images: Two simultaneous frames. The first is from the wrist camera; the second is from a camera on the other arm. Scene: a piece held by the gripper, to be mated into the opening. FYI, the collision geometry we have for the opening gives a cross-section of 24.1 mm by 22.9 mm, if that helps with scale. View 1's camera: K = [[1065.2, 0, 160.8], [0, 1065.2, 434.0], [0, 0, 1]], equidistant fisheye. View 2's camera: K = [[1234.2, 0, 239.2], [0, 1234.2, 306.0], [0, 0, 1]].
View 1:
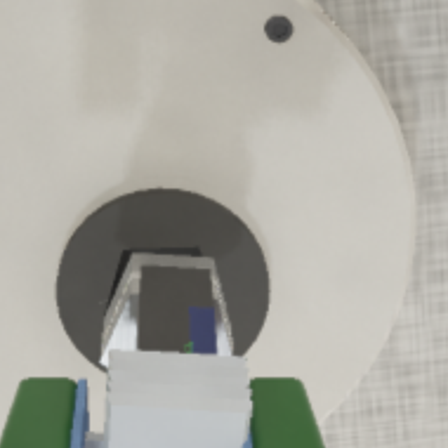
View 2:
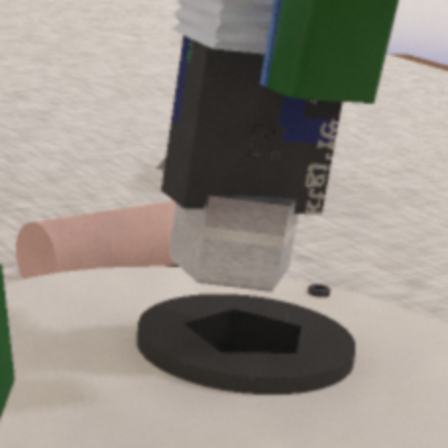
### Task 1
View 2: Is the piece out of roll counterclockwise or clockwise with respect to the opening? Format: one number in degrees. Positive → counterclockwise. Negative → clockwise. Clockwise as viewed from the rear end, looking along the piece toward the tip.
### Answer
-6
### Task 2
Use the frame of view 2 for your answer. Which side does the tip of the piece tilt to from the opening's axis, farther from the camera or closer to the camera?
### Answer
Closer
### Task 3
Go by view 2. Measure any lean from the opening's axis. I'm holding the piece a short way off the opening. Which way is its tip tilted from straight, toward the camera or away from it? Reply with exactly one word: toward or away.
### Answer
toward
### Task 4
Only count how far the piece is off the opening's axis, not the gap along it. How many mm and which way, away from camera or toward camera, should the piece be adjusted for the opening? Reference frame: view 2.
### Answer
1.2 mm away from the camera.
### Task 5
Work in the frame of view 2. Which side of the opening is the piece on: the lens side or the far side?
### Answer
the lens side
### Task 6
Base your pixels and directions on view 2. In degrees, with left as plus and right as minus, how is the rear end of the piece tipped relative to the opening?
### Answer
-3°
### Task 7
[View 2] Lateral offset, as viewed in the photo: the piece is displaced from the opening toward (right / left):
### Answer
Left
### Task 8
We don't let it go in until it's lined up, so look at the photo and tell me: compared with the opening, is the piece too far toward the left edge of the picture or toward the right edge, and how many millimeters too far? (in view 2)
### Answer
Toward the left edge, 4.6 mm
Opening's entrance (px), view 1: (162,295)
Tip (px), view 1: (169,301)
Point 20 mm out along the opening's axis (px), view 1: (162,341)
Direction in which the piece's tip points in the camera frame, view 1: [0.00, -0.59, 0.81]
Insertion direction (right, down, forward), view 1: [0.01, -0.53, 0.85]
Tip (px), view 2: (230,271)
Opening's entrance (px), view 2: (247,332)
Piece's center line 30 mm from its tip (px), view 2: (255,118)
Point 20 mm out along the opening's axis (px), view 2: (258,235)
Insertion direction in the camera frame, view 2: [-0.11, 0.93, 0.35]
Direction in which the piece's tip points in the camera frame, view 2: [-0.16, 0.94, 0.31]
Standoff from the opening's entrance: 12.4 mm
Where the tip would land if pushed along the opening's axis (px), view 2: (223,331)
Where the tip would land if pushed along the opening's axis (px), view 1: (169,274)
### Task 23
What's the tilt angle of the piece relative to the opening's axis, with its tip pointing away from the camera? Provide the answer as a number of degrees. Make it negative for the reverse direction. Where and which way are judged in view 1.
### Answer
-4
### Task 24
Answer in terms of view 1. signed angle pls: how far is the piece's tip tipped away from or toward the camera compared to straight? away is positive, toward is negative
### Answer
-4°
